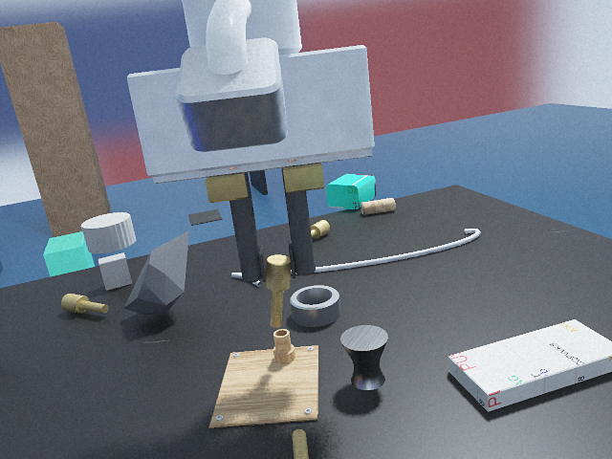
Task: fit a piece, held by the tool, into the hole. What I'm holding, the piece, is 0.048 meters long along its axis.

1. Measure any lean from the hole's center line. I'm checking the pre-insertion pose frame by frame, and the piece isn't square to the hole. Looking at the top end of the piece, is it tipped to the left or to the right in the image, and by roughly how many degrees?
To the right, about 10°

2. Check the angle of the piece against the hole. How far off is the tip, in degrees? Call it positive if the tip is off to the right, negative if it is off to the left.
-10°

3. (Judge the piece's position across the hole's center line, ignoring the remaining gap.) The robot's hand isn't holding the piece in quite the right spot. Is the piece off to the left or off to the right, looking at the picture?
It's off to the left.

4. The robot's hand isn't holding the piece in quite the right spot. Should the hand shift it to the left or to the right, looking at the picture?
It should shift it to the right.

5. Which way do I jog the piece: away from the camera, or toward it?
away
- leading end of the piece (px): [275, 324]
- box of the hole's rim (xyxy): [275, 330, 286, 336]
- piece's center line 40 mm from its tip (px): [278, 270]
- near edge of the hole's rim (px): [281, 336]
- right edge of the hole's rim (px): [286, 332]

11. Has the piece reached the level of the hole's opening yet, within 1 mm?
no
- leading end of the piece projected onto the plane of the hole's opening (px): [277, 336]
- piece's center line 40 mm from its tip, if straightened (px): [267, 270]
